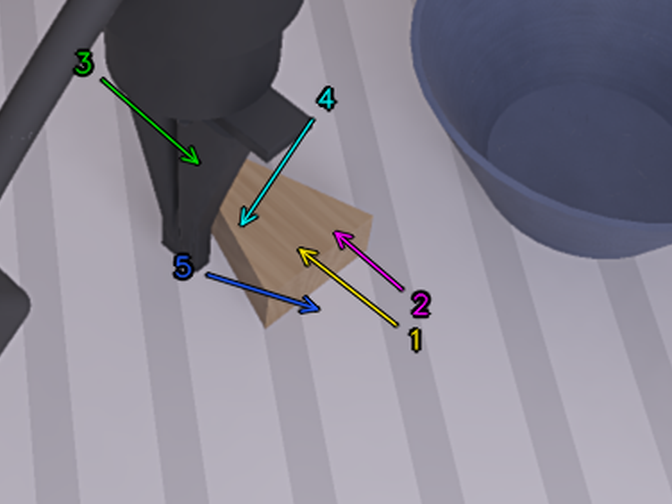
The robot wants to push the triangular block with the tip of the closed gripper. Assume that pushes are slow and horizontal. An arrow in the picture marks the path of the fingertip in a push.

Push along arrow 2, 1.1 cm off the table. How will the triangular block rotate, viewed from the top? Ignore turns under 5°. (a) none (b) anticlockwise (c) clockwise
b
